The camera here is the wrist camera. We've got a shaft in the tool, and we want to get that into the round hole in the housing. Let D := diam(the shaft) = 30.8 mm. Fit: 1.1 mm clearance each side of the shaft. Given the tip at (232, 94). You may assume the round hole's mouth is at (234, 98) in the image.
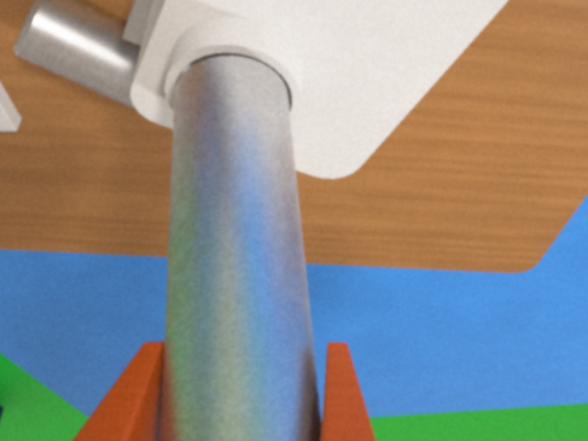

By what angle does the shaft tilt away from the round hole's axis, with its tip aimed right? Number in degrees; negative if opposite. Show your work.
Tip at (232, 94)
50 mm back along its center line: (236, 244)
If it were straight, that would be at (214, 245)
The difference has a component of 21.5 px right
At about 4.37 px/mm, that's 21.5 / 4.37 = 4.9 mm
Its tail end leans asin(4.9 / 50) = 6° that way, so its tip points left
Answer: -6

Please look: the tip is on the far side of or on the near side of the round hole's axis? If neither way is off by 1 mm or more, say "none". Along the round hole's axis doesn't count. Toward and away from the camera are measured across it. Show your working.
Tip at (232, 94), round hole at (234, 98)
Gap along the axis ≈ 2.9 mm
Pushed straight in, it lands at (232, 87)
Its miss has a component of 10.6 px to the near side
Scale that way ≈ 2.57 px/mm
Offset = 10.6 / 2.57 = 4.1 mm
Answer: Near side

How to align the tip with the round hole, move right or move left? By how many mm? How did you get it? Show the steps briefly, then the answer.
Tip at (232, 94), round hole at (234, 98)
Gap along the axis ≈ 2.9 mm
Pushed straight in, it lands at (232, 87)
Its miss has a component of 2.8 px left
Scale that way ≈ 3.62 px/mm
Offset = 2.8 / 3.62 = 0.8 mm
Answer: Right, 0.8 mm
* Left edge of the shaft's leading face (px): (182, 90)
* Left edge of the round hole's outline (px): (174, 89)
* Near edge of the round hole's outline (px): (239, 53)
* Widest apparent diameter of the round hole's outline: 118 px
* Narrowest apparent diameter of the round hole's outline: 83 px
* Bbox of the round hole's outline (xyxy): [175, 53, 292, 137]
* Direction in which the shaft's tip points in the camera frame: [-0.14, -0.81, 0.56]
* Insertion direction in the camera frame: [-0.04, -0.82, 0.57]
